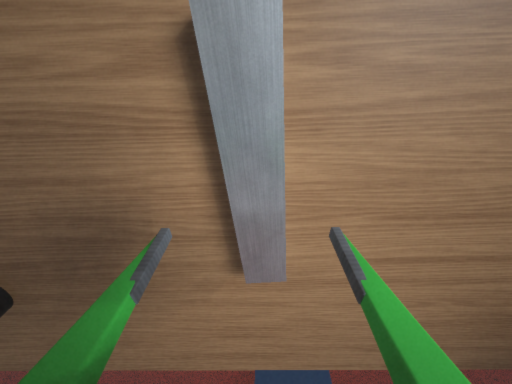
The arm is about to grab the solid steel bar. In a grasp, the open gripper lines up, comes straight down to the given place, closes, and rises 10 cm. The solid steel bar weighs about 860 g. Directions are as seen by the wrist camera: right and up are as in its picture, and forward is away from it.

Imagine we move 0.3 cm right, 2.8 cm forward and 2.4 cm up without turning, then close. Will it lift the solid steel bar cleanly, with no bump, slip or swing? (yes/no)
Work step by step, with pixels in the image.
Open fingertips: [193, 188] and [318, 188]
Their height above the table: 0.7 cm
Way in: clear.
The fingers overlap it by 0.8 cm from their tips.
Width at the pads: 3.7 cm
Once gripped, the pads press on it about 5° from head-on.
Weight: about 860 g
Center of mass: [256, 189], 0.1 cm horizontally from the middle of where it's gripped
The pads can hold that.
Answer: yes
